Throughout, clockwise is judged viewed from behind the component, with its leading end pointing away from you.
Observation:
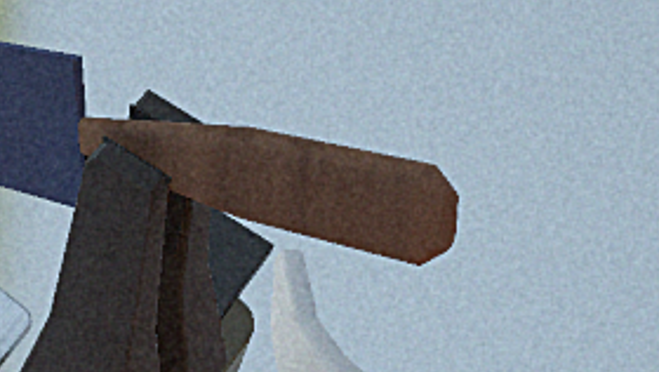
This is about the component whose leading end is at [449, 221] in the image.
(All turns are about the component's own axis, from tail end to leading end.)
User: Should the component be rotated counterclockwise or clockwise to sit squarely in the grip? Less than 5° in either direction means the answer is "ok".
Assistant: Clockwise
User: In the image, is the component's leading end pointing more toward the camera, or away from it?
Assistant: Toward
